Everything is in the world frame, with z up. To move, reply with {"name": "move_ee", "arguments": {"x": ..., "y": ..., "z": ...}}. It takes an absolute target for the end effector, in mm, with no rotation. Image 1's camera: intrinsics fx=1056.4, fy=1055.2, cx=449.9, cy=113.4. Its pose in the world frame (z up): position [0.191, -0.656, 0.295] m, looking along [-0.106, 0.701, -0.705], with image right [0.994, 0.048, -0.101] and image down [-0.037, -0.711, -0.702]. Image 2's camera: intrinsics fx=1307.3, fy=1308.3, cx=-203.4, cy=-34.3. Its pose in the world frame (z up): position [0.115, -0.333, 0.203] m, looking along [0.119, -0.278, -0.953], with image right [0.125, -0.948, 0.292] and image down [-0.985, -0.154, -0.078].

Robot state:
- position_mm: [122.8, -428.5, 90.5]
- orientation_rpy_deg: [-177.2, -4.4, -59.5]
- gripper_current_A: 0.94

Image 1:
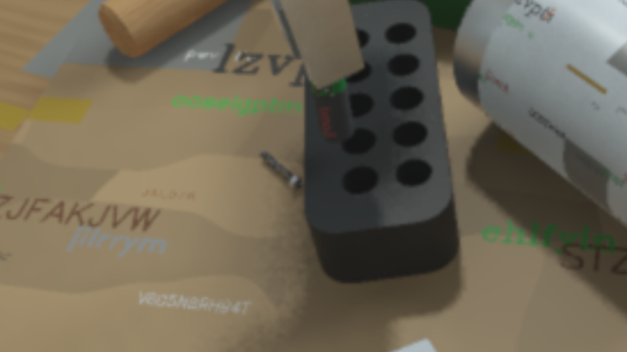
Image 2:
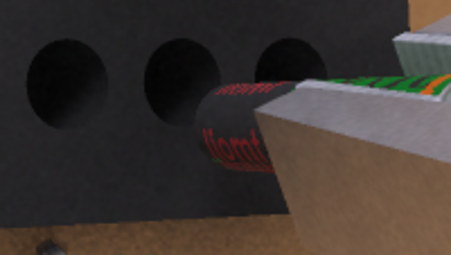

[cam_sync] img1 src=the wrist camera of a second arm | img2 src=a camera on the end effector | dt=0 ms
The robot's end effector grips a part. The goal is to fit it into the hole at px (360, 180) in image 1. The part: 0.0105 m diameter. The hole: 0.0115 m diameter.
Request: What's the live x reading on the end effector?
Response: 122.8 mm

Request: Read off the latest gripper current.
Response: 0.94 A

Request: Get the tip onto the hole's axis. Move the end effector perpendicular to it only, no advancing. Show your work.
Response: Now at [122.8, -428.5, 90.5]
Move by [7.4, -13.6, 0.0]
x: 122.8 + 7.4 = 130.2
y: -428.5 - 13.6 = -442.1
z: 90.5 + 0.0 = 90.5
Final answer: {"name": "move_ee", "arguments": {"x": 130.2, "y": -442.1, "z": 90.5}}
